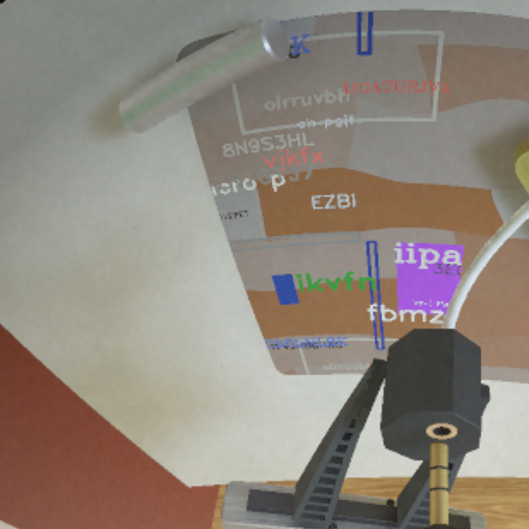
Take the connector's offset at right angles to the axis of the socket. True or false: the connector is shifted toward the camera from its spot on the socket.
False

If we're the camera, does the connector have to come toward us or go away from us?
toward us

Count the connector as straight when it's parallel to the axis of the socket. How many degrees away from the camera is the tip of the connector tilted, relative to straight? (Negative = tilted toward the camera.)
-9°

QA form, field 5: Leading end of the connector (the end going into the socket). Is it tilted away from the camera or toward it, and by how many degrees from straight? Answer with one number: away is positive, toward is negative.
-9°

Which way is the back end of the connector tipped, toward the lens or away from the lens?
Away from the lens

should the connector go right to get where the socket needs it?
yes

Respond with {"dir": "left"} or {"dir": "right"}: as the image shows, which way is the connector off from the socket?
{"dir": "left"}

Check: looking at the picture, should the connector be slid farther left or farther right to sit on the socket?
Farther right
